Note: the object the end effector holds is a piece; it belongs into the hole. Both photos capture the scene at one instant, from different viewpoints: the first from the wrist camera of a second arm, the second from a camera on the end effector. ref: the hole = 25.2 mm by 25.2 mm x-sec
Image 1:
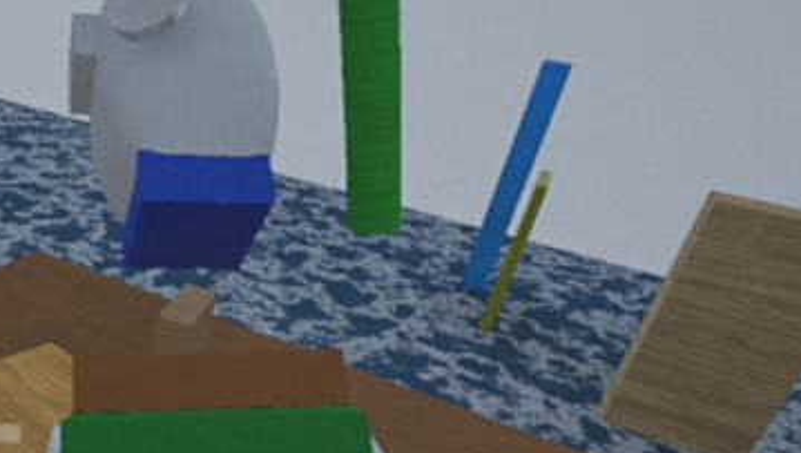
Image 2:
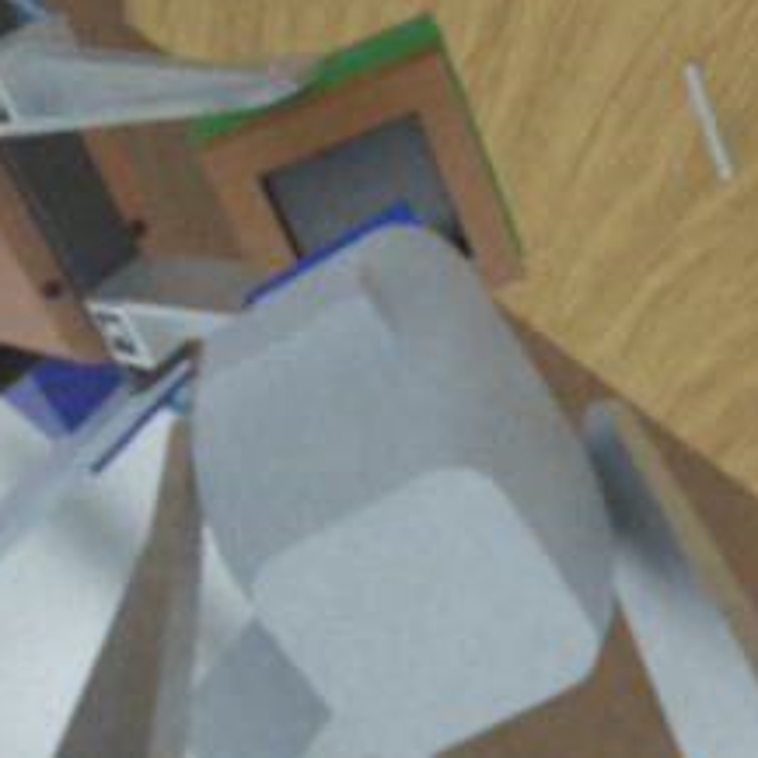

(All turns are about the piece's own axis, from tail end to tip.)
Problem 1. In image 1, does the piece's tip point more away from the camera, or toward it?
toward
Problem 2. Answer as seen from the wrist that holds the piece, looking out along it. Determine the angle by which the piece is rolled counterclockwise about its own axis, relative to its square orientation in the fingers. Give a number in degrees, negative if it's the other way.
31
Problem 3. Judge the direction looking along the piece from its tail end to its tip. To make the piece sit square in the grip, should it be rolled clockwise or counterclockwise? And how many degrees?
31° clockwise
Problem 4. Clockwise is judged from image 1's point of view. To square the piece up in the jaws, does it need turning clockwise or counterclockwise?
counterclockwise
